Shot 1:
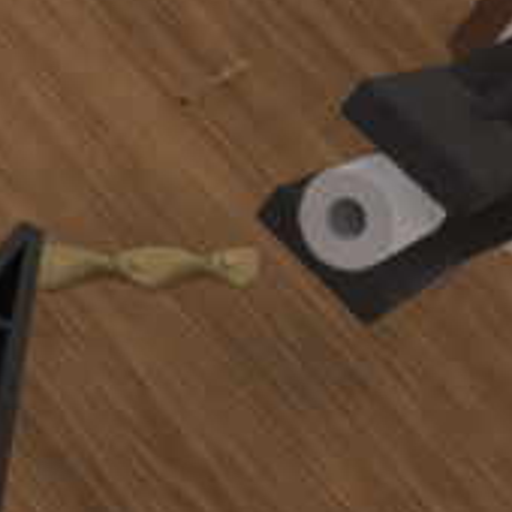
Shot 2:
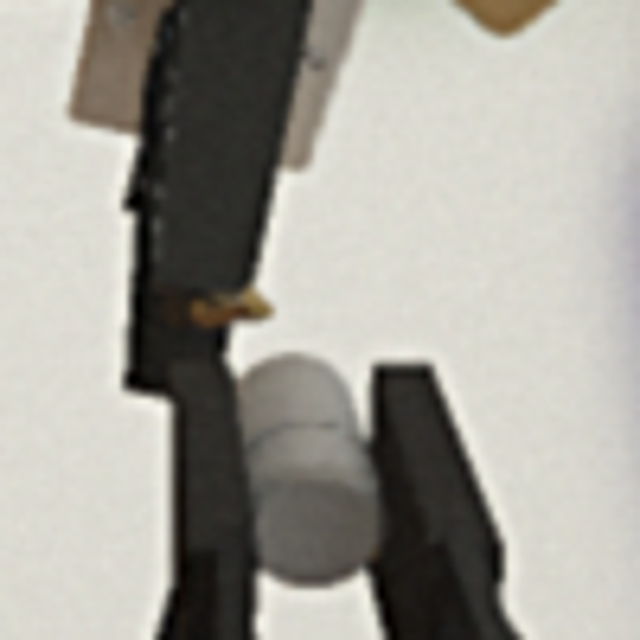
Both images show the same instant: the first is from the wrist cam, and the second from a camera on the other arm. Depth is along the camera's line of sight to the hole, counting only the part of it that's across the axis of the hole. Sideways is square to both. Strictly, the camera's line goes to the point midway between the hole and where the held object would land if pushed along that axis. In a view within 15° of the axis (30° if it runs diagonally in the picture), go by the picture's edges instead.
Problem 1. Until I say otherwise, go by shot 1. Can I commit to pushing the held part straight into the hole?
No. Tilt the held part's tail end 19.0° down in the image and 18.9° closer to the camera, pivoting on its leading end. Move the held part 0.7 mm up in the image and 1.1 mm closer to the camera. Then slide it straight in.
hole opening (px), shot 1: (346, 219)
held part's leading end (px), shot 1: (250, 269)
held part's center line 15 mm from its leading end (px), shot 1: (134, 269)
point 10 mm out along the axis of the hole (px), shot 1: (315, 233)
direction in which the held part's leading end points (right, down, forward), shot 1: [0.68, 0.11, 0.72]
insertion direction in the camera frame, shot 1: [0.32, -0.06, 0.95]
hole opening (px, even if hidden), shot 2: (290, 408)
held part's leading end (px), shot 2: (258, 303)
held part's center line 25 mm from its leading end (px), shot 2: (216, 307)
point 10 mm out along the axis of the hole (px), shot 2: (281, 366)
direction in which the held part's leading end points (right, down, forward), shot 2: [0.15, -0.09, -0.98]
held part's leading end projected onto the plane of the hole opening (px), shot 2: (277, 406)
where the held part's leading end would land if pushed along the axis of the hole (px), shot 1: (341, 227)
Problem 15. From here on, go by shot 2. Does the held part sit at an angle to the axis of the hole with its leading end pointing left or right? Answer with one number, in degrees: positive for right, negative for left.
13.4
